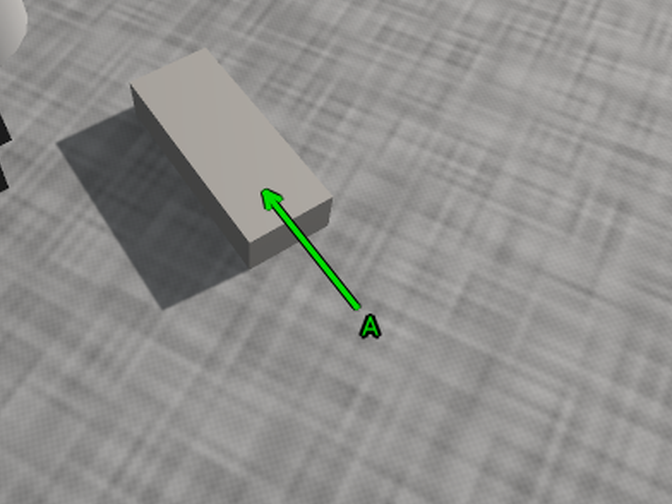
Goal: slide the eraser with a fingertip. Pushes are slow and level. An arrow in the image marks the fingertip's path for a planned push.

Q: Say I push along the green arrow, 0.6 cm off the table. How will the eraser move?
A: It slides along with almost no turn.
